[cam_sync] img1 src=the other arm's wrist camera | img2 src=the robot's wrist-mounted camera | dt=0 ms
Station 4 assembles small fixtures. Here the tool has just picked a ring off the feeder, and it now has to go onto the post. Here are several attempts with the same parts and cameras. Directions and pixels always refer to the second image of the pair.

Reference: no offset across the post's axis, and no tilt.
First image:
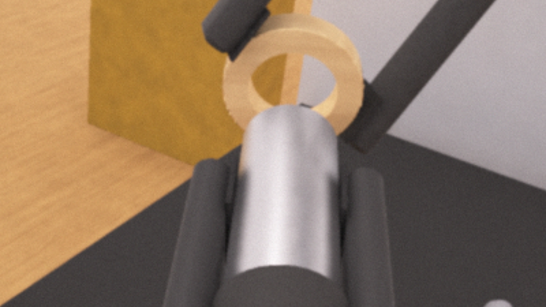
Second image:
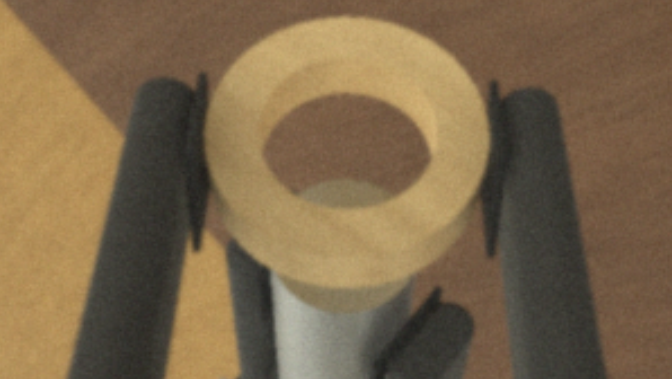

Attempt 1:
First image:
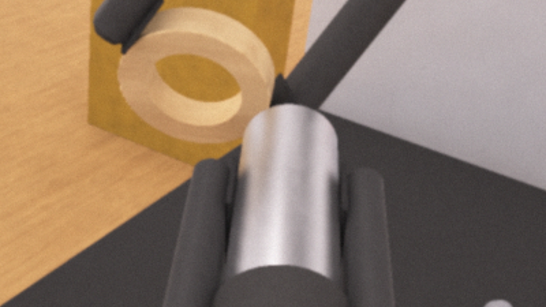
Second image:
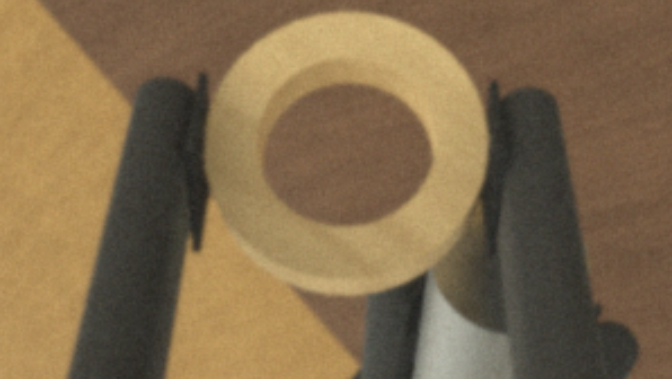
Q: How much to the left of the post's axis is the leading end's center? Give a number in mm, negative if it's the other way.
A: 21.7

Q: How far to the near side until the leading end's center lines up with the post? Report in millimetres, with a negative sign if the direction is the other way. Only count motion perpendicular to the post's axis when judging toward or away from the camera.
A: 5.4

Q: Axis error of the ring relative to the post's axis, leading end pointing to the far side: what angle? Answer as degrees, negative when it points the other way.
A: 12

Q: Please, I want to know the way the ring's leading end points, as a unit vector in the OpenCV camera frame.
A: [-0.02, 0.40, 0.92]

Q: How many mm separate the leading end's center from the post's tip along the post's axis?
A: 9.4 mm

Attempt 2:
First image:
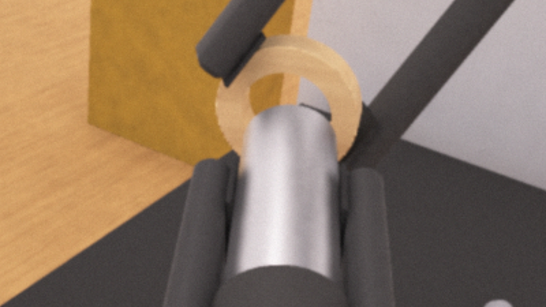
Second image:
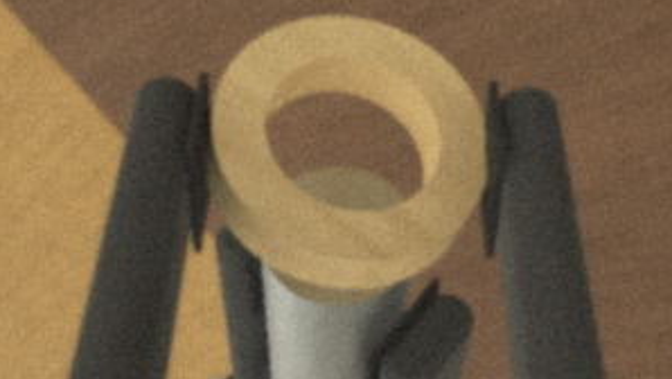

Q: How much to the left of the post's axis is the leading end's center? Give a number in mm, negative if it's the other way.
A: -0.1

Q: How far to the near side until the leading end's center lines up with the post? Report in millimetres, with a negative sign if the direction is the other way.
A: 2.2

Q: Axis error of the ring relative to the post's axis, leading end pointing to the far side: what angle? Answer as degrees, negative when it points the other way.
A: 1

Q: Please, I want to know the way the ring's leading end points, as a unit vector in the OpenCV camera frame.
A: [-0.26, 0.55, 0.79]

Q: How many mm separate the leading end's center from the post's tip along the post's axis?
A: 13.9 mm
